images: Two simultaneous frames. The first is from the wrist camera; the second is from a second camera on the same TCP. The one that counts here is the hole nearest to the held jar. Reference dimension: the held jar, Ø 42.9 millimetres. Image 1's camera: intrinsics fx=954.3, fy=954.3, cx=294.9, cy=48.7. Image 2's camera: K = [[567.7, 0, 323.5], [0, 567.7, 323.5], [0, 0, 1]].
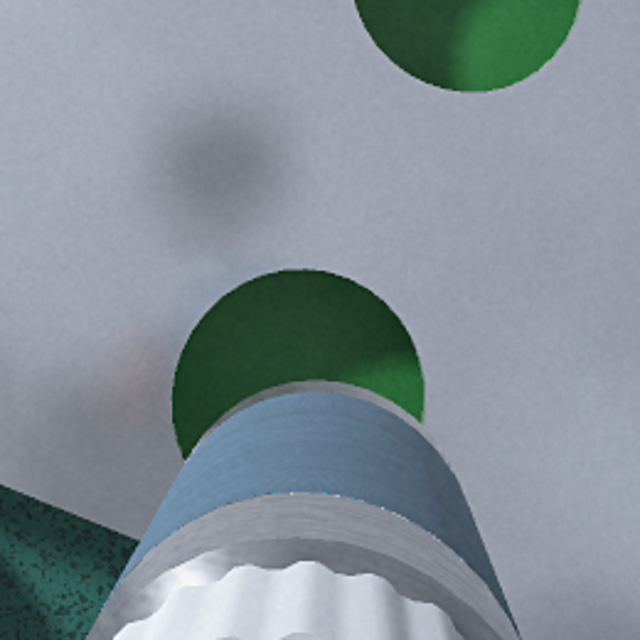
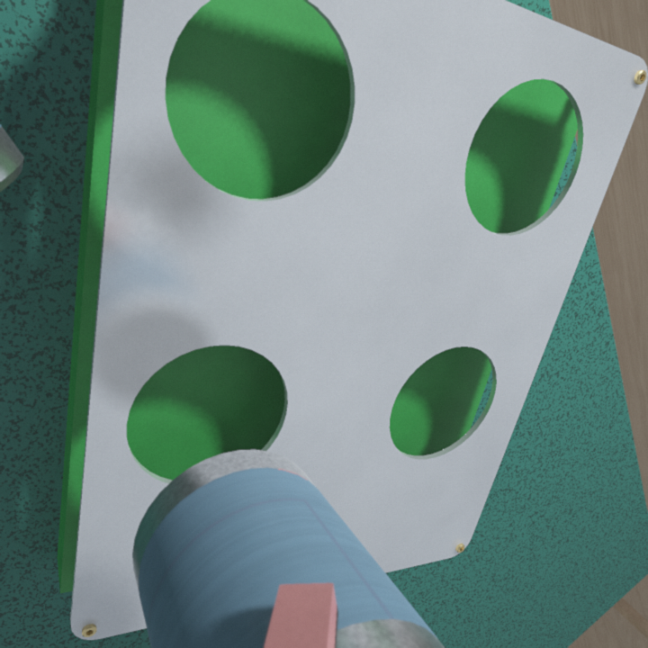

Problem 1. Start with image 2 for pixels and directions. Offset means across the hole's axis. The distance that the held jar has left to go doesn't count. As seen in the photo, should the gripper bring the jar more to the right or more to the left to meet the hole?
It should bring it more to the right.
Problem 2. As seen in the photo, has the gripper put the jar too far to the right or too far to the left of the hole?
It has put it too far to the left.
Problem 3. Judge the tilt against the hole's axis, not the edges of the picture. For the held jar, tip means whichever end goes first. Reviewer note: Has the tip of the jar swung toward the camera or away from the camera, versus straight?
The tip has swung 7° away from the camera.
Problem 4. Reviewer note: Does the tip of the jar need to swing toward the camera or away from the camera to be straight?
The tip needs to swing 7° toward the camera.
